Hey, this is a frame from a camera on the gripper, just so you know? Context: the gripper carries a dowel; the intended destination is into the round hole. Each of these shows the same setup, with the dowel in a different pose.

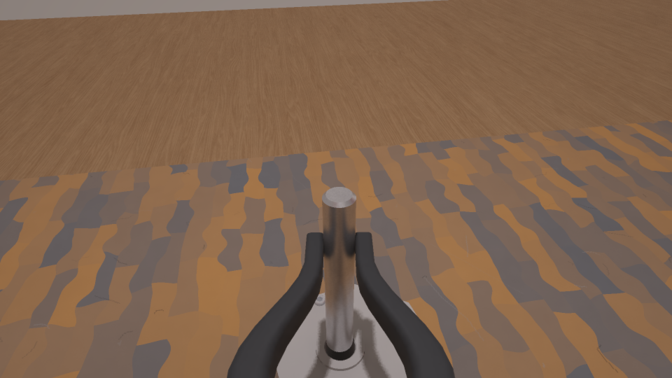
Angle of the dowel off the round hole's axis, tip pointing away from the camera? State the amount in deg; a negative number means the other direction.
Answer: -0.3
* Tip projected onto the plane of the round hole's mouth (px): [339, 344]

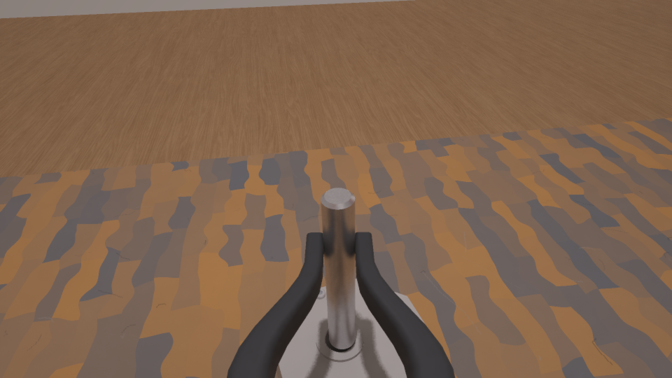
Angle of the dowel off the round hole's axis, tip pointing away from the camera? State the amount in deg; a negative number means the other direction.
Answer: 1.0
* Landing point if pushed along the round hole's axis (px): [342, 342]

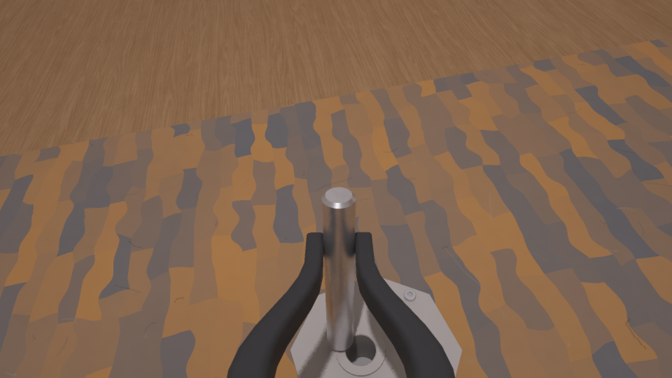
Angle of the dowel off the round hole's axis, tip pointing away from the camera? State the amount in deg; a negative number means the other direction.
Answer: -12.6
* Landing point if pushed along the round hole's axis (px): [340, 342]

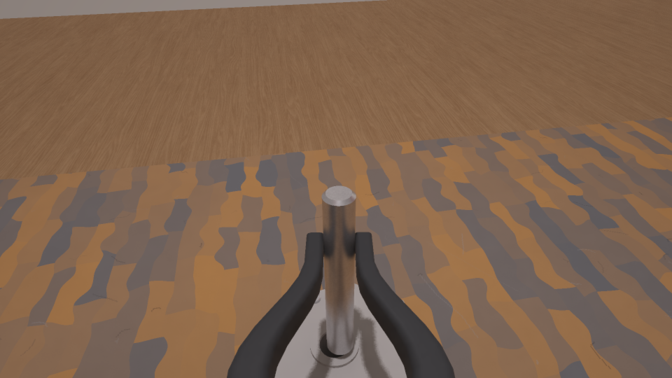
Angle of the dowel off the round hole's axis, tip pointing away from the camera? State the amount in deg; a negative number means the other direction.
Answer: -2.3
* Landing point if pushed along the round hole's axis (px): [340, 348]

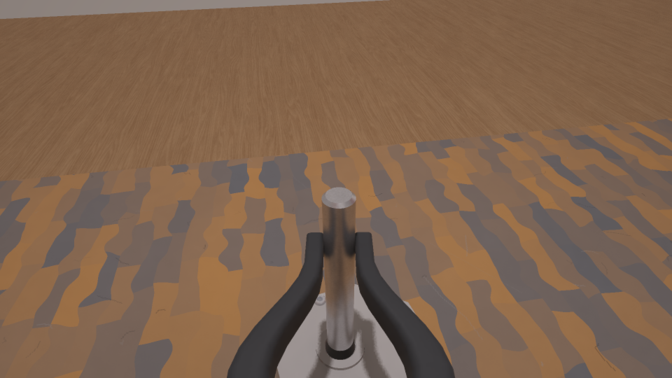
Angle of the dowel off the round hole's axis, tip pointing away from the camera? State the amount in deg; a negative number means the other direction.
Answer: 0.0
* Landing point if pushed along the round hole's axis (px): [340, 345]

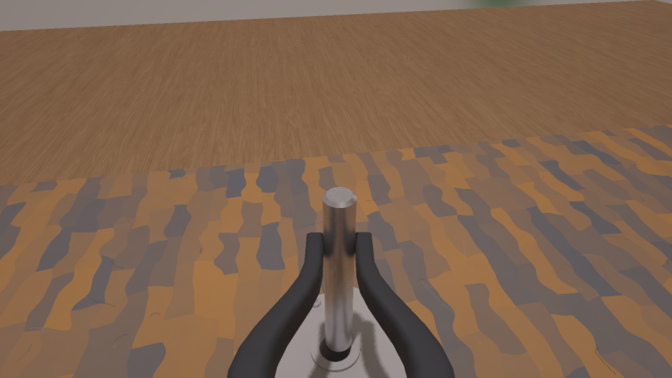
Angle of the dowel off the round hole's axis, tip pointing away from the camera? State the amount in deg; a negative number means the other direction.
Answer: 1.0
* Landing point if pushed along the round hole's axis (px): [338, 344]

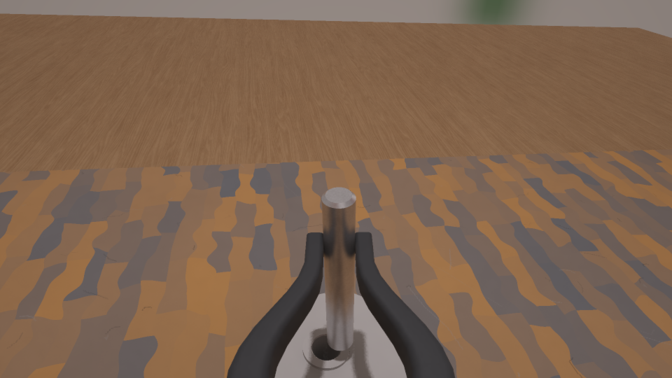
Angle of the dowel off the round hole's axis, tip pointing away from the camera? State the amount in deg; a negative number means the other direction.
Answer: 2.4
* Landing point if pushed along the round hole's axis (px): [339, 352]
